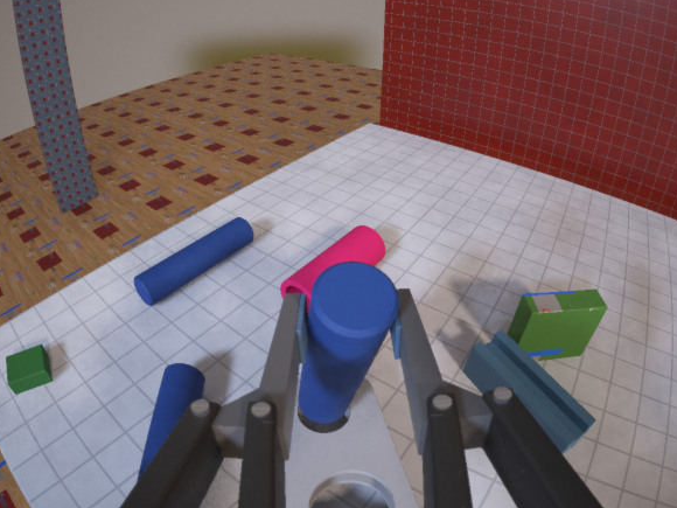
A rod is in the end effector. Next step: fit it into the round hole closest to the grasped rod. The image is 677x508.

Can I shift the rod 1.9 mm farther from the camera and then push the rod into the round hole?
Not yet. That move goes the wrong way. Tilt the rod's upper end 5.1° left and 16.4° farther from the camera, pivoting on its lower end. Shift the rod 1.9 mm closer to the camera. Then push it straight in.
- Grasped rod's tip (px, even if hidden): (323, 400)
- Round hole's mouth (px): (324, 410)
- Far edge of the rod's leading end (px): (323, 380)
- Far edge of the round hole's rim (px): (323, 389)
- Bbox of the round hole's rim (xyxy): [297, 389, 350, 433]
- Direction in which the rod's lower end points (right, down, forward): [-0.10, 0.68, 0.73]
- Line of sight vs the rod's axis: 16.6°
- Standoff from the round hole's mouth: 7.8 mm
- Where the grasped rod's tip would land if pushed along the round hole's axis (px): (323, 407)
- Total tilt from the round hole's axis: 17.2°
